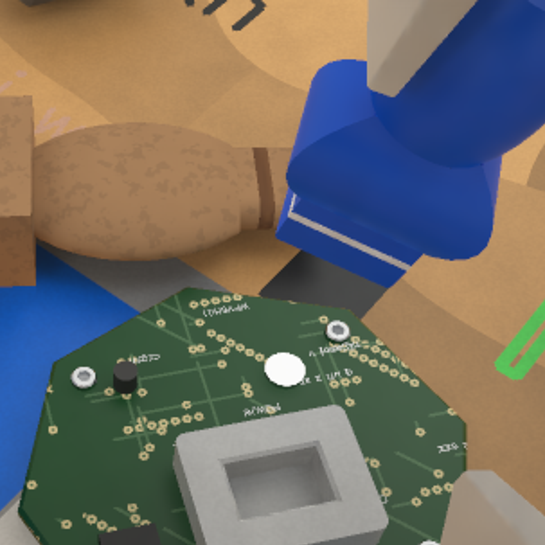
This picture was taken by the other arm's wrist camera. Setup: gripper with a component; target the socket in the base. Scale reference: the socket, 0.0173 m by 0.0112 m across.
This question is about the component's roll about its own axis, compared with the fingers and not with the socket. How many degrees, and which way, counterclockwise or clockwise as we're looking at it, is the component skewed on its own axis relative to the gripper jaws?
9.5 degrees clockwise
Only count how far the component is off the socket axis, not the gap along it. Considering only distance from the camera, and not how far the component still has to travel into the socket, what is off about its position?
It is too far from the camera
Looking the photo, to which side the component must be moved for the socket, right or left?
Right
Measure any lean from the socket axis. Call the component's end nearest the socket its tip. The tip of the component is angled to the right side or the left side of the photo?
It is angled to the left side.
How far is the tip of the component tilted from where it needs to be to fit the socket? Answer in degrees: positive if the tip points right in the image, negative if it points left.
-16.6°
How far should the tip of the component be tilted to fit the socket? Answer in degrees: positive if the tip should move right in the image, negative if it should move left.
+16.6°
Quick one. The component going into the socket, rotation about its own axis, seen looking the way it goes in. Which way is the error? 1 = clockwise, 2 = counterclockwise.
1
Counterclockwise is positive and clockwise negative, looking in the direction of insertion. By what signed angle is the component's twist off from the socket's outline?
-29.0°
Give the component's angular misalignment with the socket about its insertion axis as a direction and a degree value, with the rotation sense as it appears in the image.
clockwise 29.0 deg
